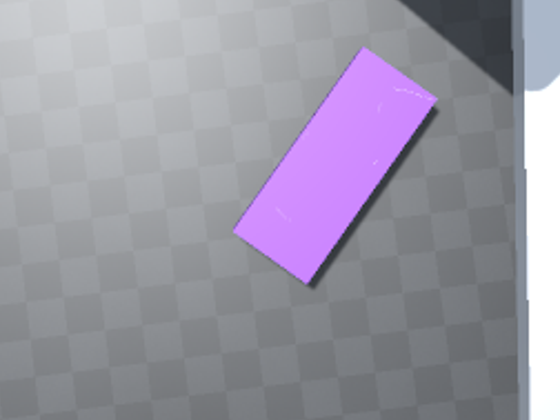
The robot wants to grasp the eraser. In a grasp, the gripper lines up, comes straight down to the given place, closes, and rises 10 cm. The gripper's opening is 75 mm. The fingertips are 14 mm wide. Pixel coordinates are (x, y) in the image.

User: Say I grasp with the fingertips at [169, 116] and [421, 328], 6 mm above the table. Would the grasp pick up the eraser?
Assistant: Yes.
